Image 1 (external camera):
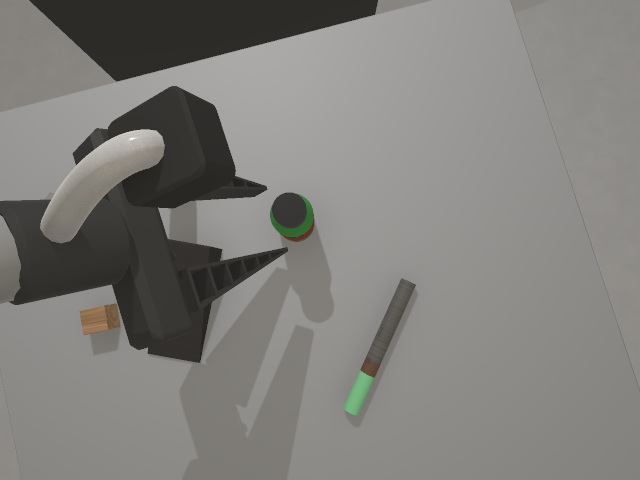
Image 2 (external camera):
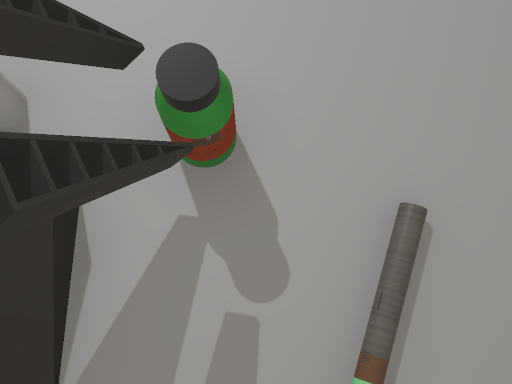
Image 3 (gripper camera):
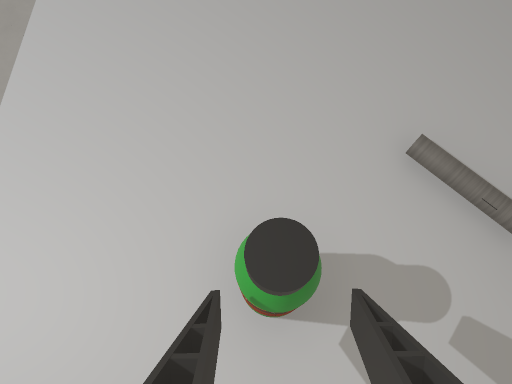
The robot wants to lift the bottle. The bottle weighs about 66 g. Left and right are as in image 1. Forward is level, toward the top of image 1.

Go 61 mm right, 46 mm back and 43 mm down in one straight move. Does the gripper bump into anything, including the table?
Yes.
